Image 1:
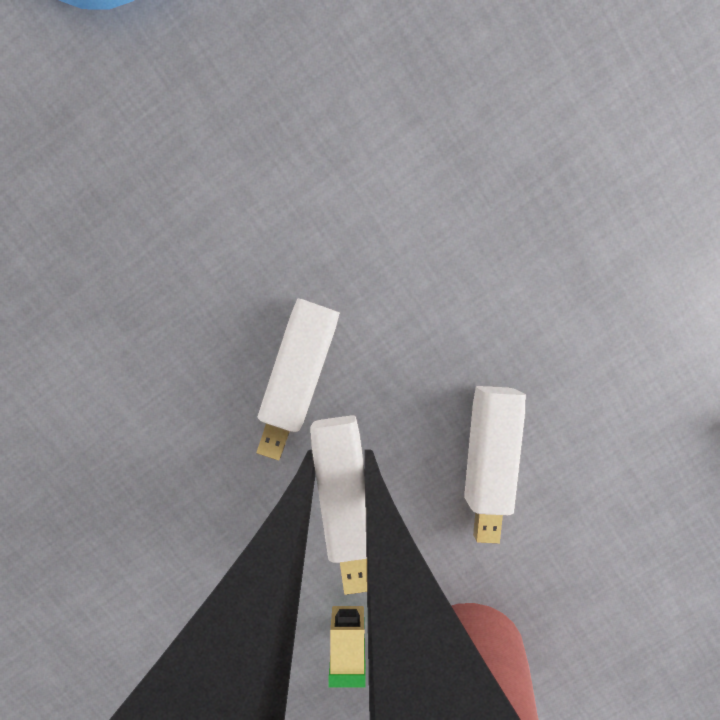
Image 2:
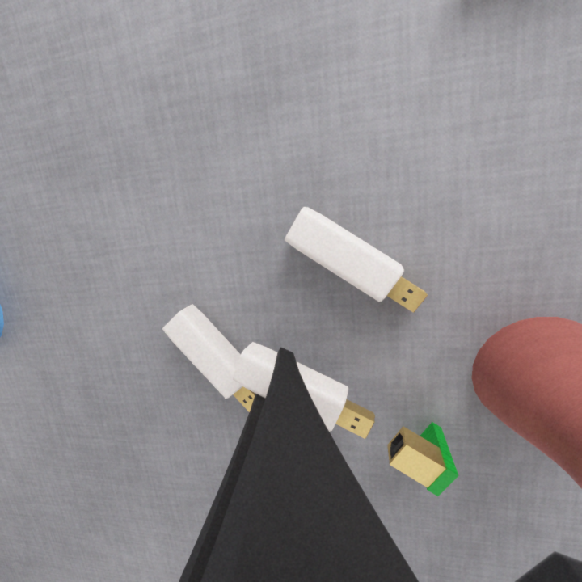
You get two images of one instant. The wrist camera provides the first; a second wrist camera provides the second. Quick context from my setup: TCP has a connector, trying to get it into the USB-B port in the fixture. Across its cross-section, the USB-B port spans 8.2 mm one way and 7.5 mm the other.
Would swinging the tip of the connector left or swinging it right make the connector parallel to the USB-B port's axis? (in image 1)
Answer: left
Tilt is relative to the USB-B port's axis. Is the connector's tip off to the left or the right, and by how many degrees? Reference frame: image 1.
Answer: The right, 8.2°
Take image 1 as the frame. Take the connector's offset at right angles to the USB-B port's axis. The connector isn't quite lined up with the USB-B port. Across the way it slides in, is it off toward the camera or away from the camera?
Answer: toward
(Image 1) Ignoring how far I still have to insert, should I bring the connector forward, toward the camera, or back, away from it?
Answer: I should bring it back.
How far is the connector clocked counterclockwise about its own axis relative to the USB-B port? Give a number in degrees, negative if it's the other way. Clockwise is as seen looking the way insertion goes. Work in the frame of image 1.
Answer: 0.0
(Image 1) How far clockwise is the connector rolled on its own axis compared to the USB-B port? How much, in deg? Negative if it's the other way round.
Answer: 0.0
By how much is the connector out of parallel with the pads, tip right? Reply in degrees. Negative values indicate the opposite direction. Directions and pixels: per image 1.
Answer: +8.3
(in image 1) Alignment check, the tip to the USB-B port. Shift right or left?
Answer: left
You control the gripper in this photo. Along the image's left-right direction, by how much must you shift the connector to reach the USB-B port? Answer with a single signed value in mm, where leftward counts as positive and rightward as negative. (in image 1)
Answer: +3.1 mm
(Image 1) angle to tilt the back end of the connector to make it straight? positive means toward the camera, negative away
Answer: +4.7°
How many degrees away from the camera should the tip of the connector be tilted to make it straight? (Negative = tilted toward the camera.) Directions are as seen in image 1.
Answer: 4.7°
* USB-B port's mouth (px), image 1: [347, 617]
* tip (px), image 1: [357, 586]
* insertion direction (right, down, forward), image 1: [-0.01, 0.99, 0.13]
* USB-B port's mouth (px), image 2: [396, 444]
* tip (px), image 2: [370, 424]
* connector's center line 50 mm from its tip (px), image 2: [250, 364]
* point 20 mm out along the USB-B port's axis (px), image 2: [349, 416]
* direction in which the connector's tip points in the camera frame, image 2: [0.90, 0.40, -0.19]
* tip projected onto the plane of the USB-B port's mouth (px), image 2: [401, 443]
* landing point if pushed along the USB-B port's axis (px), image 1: [357, 622]
